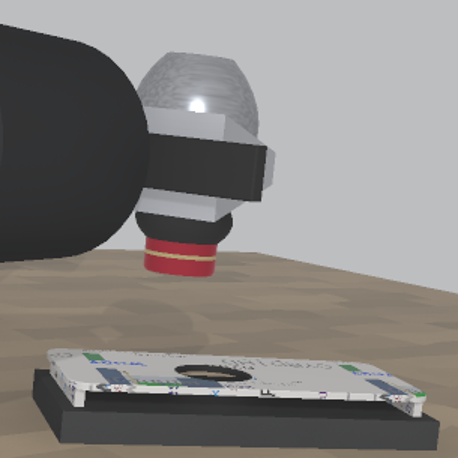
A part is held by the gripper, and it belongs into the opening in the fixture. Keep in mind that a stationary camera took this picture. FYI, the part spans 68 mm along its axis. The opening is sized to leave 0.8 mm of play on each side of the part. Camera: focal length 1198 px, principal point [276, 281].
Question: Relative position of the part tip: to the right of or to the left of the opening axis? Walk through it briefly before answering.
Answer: Leading end at [178, 271], opening at [213, 373]
Gap along the axis ≈ 34.5 mm
Pushed straight in, it lands at [167, 377]
Its miss has a component of 44.7 px left
Scale that way ≈ 3.05 px/mm
Offset = 44.7 / 3.05 = 14.7 mm
Final answer: Left
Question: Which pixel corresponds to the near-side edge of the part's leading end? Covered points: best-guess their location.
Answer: [177, 275]
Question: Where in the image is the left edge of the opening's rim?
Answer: [176, 369]
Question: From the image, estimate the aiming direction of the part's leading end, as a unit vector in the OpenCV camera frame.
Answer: [-0.11, 0.99, 0.11]
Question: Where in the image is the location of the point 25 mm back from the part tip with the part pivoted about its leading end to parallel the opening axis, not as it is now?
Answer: [186, 193]
